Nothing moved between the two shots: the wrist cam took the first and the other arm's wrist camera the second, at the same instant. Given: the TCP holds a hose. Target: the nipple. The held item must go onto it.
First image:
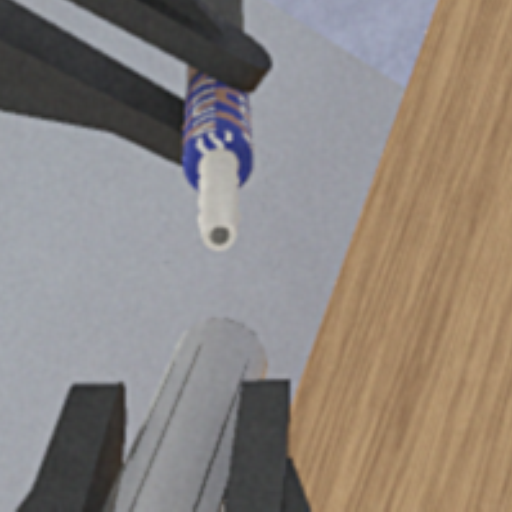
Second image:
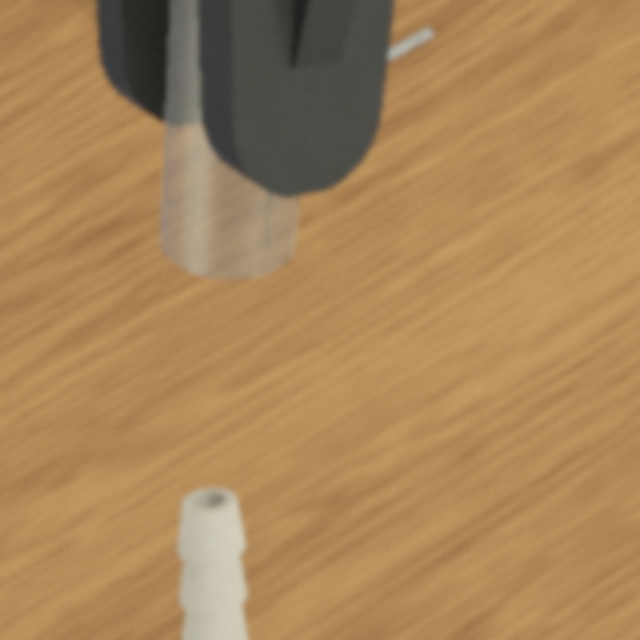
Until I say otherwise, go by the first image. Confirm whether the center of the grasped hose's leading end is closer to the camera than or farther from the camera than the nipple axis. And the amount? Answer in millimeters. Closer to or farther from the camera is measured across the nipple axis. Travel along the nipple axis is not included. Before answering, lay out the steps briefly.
The first image: leading end at (221, 358), nipple at (219, 235)
The second image: leading end at (228, 246), nipple at (209, 500)
Let g be the gap along the axis, d the offset away from the first image's camera, and s the offset to the right in the first image
s ≈ 0.0 mm
In the first image it looks 10.9 mm out along the axis: 0.52 g + 0.85 d = 10.9
In the second image it looks 16.2 mm out along the axis: 0.89 g + 0.21 d + 0.4 s = 16.2
Solving: g = 17.7 mm, d = 2.0 mm
Answer: Farther, 2.0 mm

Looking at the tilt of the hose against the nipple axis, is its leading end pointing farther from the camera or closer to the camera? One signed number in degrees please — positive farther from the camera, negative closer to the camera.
+2

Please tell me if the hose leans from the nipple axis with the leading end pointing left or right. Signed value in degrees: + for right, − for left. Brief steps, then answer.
Leading end at (221, 358)
10 mm back along its center line: (193, 431)
If it were straight, that would be at (223, 434)
The difference has a component of 29.3 px left
At about 11.87 px/mm, that's 29.3 / 11.87 = 2.5 mm
Its rear end leans asin(2.5 / 10) = 14° that way, so its leading end points right
Answer: +14
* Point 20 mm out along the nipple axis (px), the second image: (199, 217)
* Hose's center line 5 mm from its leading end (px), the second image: (232, 180)
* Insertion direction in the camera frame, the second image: [-0.01, 0.98, 0.22]
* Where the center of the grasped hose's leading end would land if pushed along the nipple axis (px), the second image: (235, 491)
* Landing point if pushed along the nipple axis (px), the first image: (220, 252)

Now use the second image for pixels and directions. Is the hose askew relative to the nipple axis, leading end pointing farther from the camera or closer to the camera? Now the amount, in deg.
Farther, 14°
